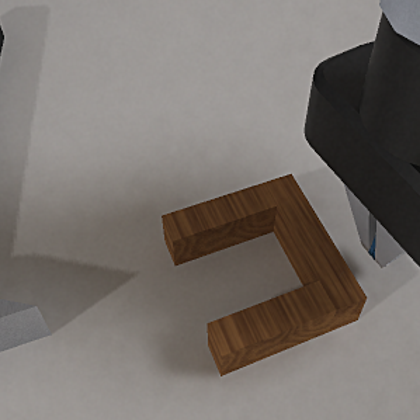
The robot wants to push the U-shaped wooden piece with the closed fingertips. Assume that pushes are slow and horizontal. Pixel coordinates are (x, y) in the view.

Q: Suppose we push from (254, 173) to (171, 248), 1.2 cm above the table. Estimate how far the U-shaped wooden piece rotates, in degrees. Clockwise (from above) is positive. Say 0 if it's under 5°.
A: -20
